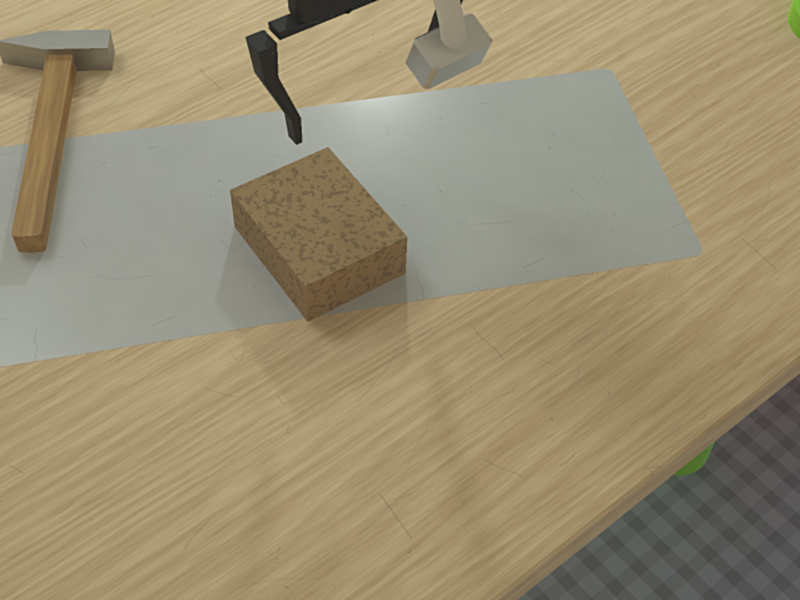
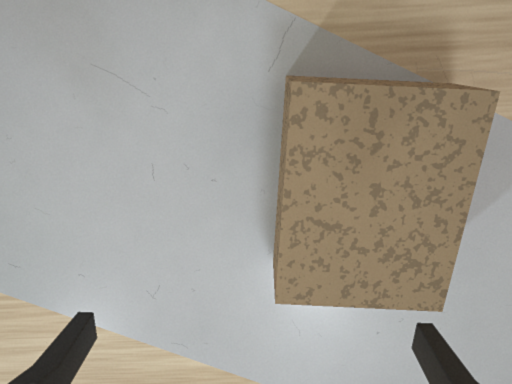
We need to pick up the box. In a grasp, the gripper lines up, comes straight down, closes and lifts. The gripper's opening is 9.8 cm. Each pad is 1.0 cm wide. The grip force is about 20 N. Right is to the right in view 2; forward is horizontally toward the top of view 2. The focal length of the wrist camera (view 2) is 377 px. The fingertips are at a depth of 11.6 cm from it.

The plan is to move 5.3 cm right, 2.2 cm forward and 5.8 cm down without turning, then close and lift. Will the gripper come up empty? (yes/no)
no

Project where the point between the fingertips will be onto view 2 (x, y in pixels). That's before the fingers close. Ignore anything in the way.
[380, 196]

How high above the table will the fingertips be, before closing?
3.2 cm

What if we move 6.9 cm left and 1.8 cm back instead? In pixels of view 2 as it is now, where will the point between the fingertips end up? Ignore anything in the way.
[42, 373]

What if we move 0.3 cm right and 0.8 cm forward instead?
[265, 308]

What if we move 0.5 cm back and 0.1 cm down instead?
[254, 341]

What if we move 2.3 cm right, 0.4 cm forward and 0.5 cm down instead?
[329, 312]

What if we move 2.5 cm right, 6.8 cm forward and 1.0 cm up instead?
[367, 113]

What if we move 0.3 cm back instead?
[254, 338]
